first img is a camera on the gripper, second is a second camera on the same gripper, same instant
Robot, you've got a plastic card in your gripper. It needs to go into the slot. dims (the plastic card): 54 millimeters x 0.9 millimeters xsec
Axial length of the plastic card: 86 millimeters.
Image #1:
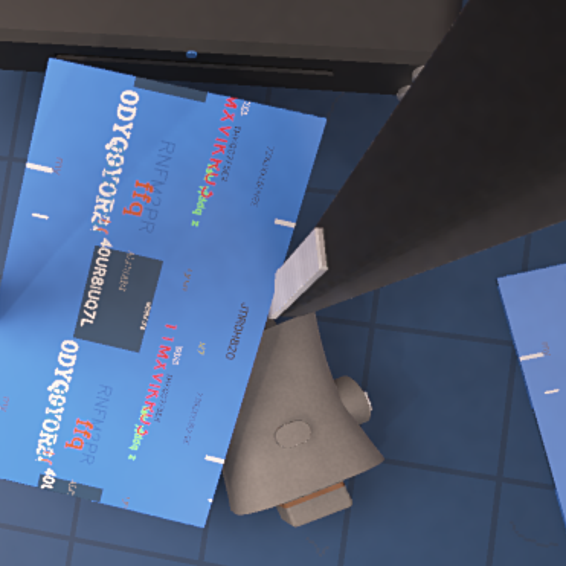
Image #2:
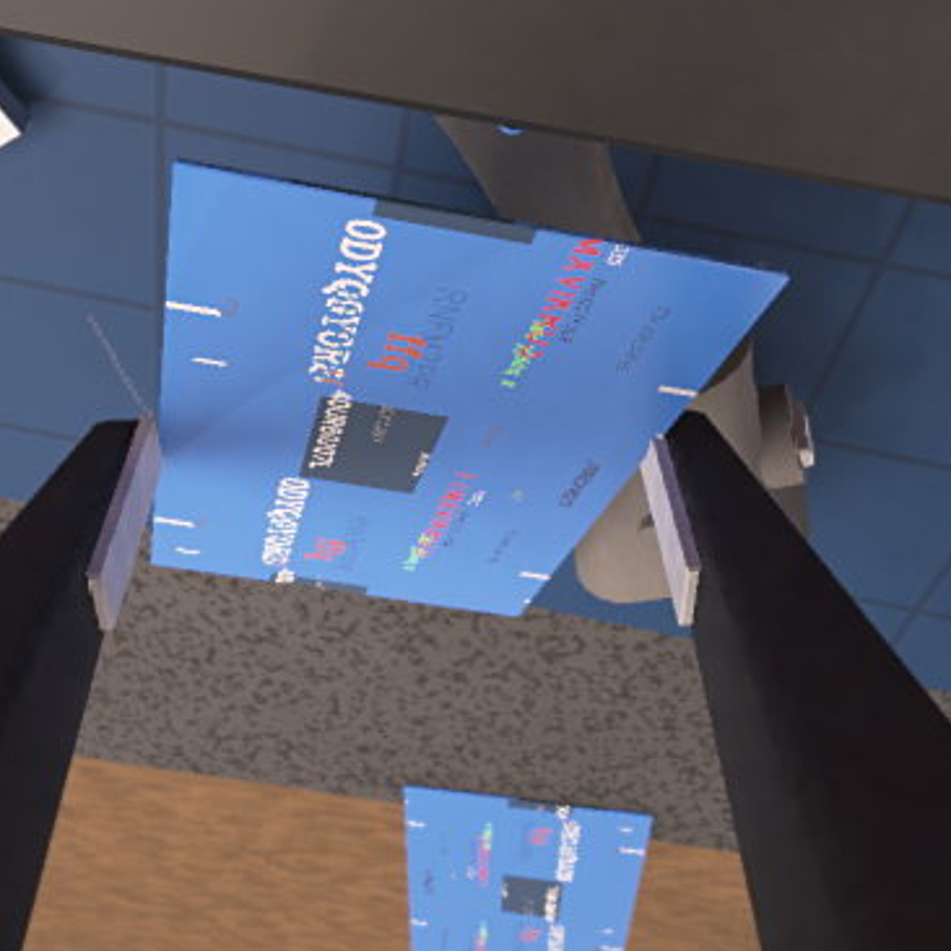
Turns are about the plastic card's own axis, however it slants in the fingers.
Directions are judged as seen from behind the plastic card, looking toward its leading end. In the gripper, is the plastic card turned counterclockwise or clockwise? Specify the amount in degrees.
Counterclockwise, 4°
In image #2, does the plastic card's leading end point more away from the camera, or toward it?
Toward
